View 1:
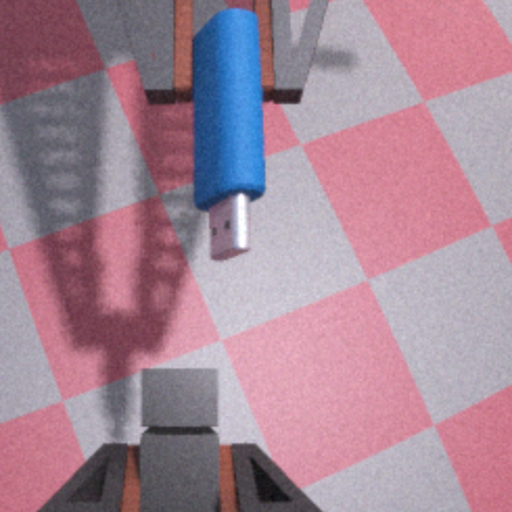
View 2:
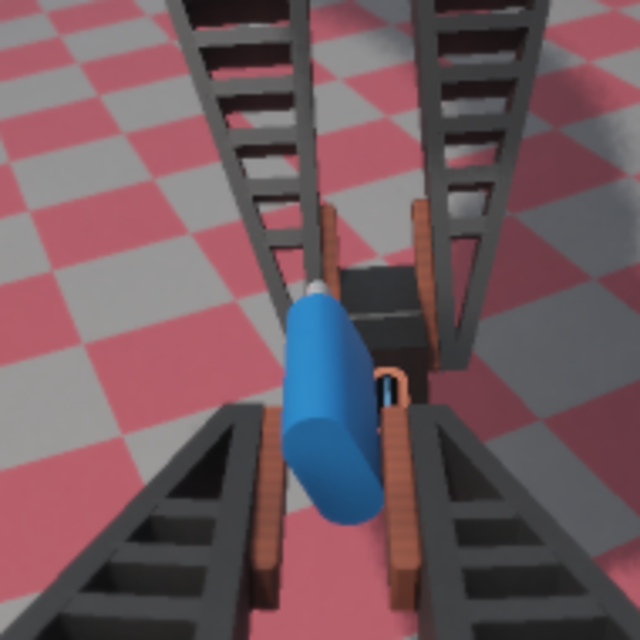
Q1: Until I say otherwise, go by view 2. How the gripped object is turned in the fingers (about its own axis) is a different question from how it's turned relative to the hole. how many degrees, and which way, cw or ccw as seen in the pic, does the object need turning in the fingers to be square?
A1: 27° cw
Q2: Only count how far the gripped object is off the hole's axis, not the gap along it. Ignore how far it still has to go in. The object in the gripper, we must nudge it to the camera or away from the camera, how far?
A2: Away from the camera, 21.4 mm.
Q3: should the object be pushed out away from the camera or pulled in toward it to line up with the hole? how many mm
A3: pushed out away from the camera, 21.4 mm
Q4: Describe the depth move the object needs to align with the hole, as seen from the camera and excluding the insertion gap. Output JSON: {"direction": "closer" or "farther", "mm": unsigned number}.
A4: {"direction": "farther", "mm": 21.4}
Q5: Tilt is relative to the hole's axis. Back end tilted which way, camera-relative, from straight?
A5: Toward the camera.
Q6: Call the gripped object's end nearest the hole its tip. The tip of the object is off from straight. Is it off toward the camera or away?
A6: away
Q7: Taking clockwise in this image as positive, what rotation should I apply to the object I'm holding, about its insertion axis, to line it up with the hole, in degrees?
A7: +23°
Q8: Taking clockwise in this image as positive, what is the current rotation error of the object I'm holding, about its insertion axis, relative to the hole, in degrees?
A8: -23°
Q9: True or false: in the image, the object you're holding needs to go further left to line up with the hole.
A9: False
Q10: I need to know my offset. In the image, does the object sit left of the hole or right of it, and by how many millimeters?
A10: Left of it, 6.2 mm
